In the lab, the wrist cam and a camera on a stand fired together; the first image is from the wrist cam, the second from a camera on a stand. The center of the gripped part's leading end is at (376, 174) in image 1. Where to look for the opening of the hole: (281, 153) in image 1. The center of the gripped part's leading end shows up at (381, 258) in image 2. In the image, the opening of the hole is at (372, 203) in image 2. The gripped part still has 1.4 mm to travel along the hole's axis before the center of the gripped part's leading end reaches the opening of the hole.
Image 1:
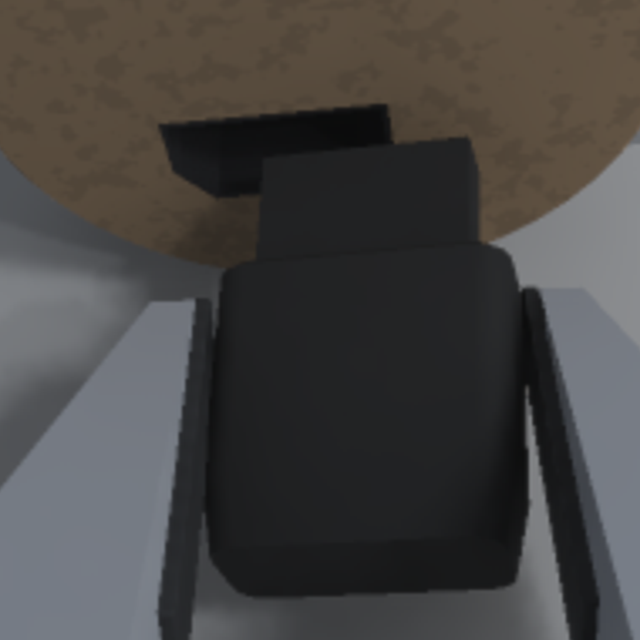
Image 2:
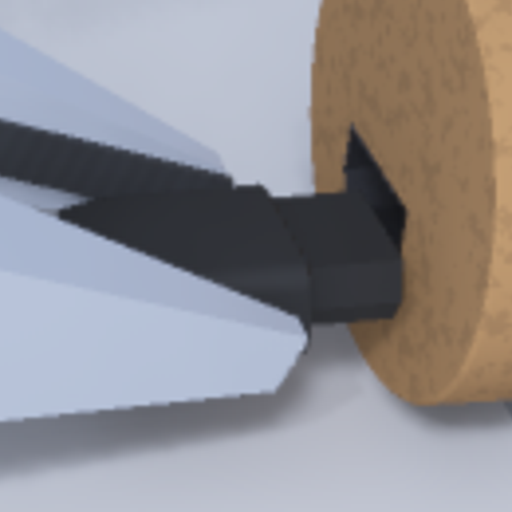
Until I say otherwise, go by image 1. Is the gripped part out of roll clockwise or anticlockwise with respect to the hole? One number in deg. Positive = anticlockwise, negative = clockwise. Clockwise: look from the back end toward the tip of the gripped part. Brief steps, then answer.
Across its tip, its midline runs from (277, 184) to (478, 164)
Matched to the hole, that would run from (275, 177) to (479, 170)
So it's rolled about 6° anticlockwise
=> 6
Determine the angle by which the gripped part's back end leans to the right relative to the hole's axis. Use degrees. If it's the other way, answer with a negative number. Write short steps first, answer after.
Tip at (376, 174)
30 mm back along its center line: (366, 481)
If it were straight, that would be at (389, 467)
The difference has a component of 22.1 px to the left
At about 12.58 px/mm, that's 22.1 / 12.58 = 1.8 mm
Its back end leans asin(1.8 / 30) = 3° that way, so its tip points to the right
=> -3
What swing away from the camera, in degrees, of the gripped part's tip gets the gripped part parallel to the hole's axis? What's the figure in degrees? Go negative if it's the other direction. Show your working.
Tip at (376, 174)
30 mm back along its center line: (366, 481)
If it were straight, that would be at (389, 467)
The difference has a component of 15.6 px further from the camera
At about 6.09 px/mm, that's 15.6 / 6.09 = 2.6 mm
Its back end leans asin(2.6 / 30) = 5° that way, so its tip points nearer to the camera
=> 5
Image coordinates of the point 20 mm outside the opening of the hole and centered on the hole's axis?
(280, 337)
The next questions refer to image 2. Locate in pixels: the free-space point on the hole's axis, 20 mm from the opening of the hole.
(215, 213)
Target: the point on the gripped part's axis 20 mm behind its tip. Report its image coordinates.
(218, 273)
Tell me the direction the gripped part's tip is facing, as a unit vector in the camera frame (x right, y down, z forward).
[1.00, -0.09, 0.03]
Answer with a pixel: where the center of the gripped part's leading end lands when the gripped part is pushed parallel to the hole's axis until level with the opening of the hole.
(393, 258)
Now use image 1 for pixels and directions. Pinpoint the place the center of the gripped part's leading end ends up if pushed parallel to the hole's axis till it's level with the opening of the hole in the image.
(375, 162)
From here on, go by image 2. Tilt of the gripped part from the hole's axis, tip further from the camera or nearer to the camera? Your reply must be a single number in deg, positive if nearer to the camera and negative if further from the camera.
6
